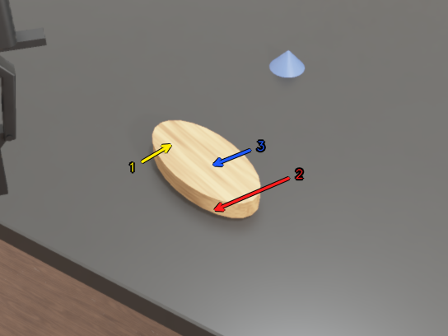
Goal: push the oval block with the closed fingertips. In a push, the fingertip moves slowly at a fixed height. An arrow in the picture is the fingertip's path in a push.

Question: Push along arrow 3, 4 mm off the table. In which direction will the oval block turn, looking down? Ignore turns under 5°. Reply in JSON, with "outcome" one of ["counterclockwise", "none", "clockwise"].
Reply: {"outcome": "none"}
